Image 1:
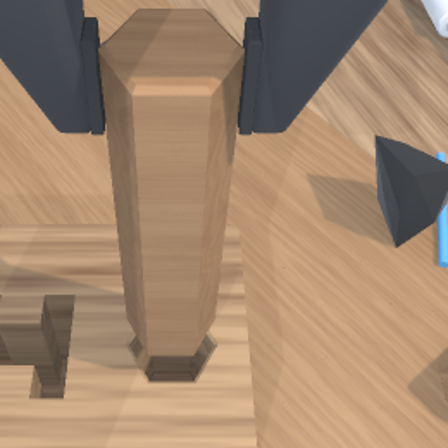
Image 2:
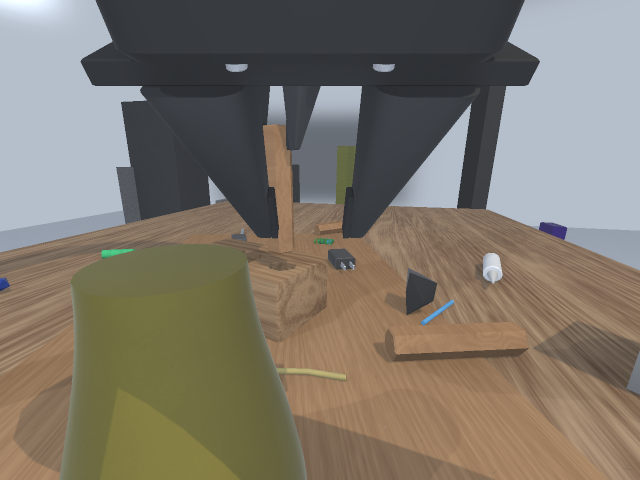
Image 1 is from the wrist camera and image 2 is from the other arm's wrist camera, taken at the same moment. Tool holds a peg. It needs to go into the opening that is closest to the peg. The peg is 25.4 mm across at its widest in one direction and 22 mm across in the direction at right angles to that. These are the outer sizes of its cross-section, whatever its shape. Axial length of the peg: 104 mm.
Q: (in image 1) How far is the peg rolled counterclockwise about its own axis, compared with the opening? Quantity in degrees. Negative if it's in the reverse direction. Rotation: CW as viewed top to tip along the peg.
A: 0
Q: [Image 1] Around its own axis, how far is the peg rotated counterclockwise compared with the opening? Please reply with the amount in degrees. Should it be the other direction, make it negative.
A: 0
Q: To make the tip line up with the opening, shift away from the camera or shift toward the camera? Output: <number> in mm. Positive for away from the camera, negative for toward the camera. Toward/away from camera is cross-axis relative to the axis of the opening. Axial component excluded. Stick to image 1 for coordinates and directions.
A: 0
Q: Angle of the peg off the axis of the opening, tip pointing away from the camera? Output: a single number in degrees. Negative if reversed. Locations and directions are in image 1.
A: 2
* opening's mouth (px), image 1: (171, 343)
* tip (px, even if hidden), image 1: (171, 320)
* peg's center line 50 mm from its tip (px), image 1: (171, 223)
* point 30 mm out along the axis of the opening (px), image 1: (171, 293)
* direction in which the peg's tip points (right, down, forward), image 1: [0.00, 0.65, 0.76]
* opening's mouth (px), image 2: (282, 265)
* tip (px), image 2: (281, 249)
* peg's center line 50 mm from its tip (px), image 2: (279, 194)
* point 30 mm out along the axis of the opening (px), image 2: (281, 233)
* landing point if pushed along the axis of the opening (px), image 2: (282, 265)
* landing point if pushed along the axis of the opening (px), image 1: (171, 344)
